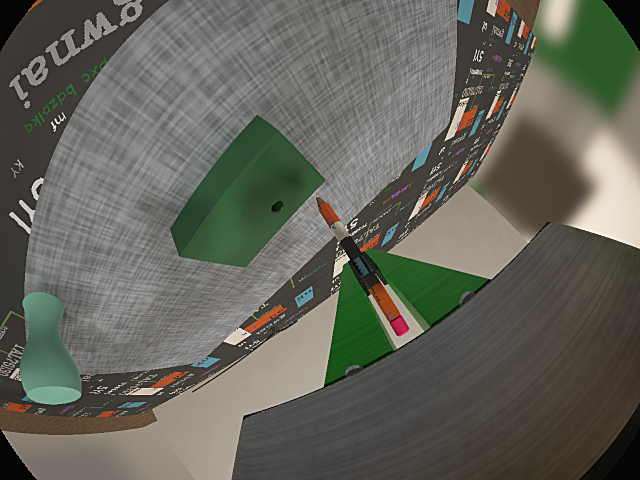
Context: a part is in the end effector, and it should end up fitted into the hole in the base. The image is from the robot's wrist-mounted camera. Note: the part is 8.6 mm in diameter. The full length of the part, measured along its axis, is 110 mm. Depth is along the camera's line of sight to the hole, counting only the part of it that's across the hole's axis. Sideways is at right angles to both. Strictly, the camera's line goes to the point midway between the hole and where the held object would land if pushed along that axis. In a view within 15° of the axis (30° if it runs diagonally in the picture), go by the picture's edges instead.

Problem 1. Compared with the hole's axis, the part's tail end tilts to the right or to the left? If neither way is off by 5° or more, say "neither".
Left
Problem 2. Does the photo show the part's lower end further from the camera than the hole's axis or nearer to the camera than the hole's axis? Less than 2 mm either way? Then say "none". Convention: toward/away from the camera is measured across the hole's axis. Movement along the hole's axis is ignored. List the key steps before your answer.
Leading end at (315,195), hole at (277,207)
Gap along the axis ≈ 3.7 mm
Pushed straight in, it lands at (312,192)
Its miss has a component of 13.0 px further from the camera
Scale that way ≈ 0.84 px/mm
Offset = 13.0 / 0.84 = 15.5 mm
Final answer: Further
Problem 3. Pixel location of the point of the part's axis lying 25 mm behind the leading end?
(333,221)
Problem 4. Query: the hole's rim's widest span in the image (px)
14 px
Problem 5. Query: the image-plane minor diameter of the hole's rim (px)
8 px
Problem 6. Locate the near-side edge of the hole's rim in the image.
(274,204)
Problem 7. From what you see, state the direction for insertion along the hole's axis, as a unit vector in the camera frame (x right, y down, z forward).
[-0.61, -0.68, 0.42]
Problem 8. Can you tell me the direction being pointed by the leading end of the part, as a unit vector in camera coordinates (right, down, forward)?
[-0.47, -0.79, 0.40]
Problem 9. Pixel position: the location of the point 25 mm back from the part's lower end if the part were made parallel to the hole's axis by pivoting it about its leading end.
(338,217)
